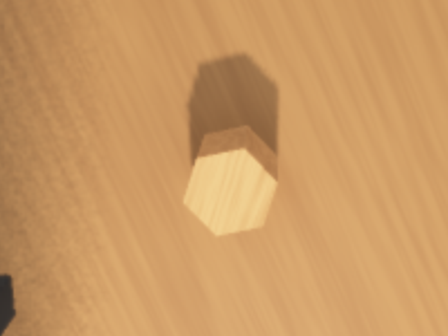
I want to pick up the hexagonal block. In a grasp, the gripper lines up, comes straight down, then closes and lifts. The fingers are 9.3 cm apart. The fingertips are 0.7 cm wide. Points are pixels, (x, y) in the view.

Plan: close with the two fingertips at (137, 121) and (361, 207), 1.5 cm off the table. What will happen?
It's held firmly, and lifts cleanly.
